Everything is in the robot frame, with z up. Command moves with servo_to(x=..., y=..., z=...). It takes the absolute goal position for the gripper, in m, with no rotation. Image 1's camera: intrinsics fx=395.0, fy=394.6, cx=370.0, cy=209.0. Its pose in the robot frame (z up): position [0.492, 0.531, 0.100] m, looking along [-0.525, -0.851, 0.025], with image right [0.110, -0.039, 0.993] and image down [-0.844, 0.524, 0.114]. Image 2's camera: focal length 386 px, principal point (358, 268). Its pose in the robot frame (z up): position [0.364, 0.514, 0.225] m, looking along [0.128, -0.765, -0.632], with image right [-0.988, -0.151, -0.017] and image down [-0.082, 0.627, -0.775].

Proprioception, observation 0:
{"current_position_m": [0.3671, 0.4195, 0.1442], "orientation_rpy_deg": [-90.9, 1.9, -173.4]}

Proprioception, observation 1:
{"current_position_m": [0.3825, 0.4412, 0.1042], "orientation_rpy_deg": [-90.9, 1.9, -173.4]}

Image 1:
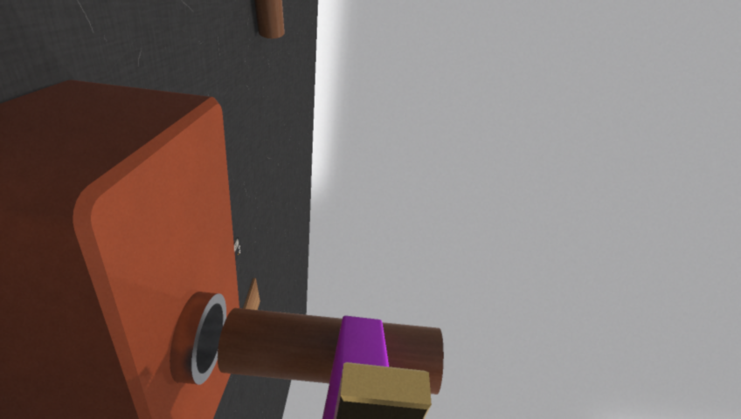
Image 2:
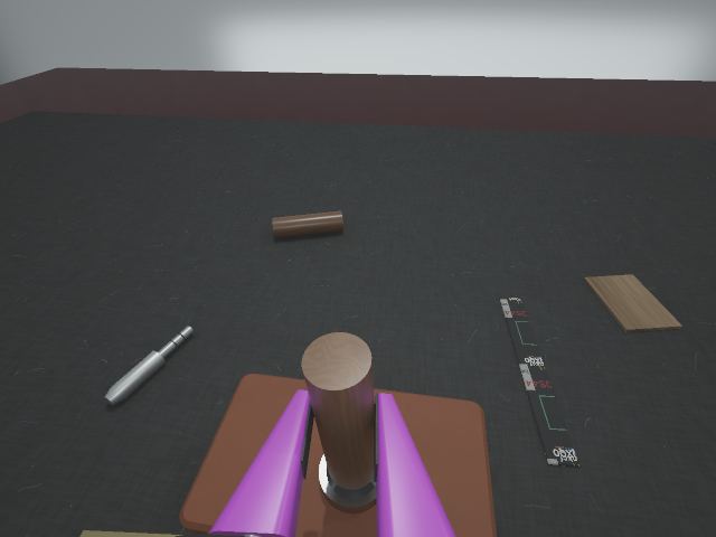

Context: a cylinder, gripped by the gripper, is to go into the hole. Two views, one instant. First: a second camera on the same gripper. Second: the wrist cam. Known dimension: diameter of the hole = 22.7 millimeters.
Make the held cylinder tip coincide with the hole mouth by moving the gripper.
servo_to(x=0.3825, y=0.4412, z=0.0977)
